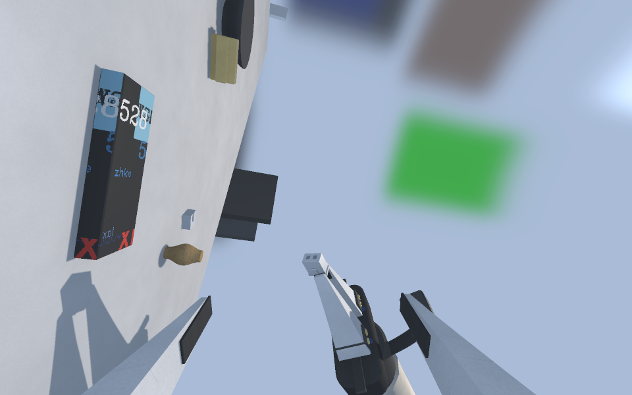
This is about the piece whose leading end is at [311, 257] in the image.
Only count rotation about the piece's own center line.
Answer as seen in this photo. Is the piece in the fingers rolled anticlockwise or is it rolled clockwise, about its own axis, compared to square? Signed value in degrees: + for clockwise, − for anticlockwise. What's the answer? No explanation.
18.1
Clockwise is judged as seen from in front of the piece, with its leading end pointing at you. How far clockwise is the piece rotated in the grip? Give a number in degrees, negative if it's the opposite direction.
18.1
